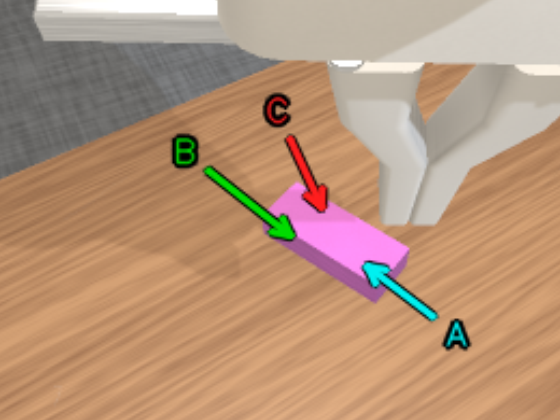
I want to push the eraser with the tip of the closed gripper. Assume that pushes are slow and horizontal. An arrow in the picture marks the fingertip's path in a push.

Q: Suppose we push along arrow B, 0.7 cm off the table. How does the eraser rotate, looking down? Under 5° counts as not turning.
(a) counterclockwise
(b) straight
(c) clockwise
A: a
